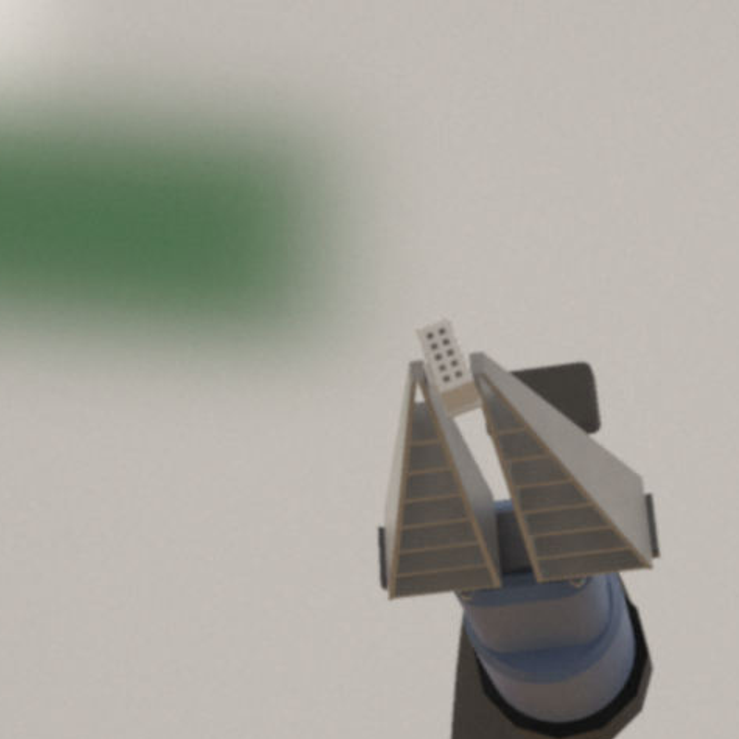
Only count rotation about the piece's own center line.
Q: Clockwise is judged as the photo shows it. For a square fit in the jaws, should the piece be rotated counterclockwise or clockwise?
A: Clockwise
